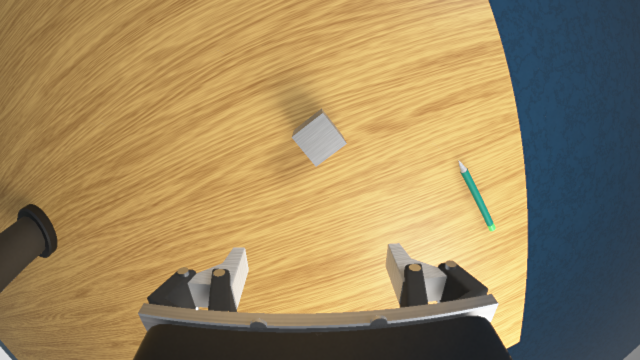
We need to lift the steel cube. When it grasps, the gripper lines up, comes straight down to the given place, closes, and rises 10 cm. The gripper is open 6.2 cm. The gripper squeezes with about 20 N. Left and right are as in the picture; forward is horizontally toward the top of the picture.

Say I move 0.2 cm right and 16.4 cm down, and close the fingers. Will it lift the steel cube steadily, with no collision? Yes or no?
No
